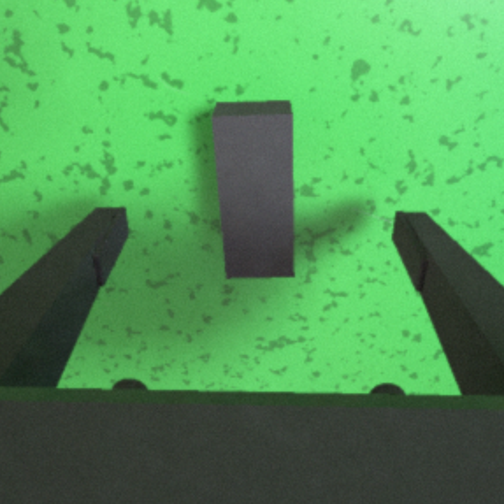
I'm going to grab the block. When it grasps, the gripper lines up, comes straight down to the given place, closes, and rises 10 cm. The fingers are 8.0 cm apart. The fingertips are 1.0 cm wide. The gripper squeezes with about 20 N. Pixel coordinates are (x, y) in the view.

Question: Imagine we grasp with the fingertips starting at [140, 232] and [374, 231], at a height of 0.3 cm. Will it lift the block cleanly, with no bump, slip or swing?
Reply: Yes
